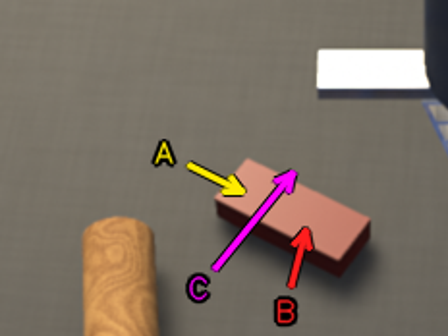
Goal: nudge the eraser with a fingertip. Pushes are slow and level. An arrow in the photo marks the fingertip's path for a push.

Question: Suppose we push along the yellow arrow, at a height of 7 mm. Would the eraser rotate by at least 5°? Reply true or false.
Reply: false

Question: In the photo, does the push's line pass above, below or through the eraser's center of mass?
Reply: Through it

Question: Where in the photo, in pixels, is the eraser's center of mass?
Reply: (292, 217)

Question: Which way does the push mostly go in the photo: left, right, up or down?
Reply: right

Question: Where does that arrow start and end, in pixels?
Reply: From (189, 165) to (241, 191)
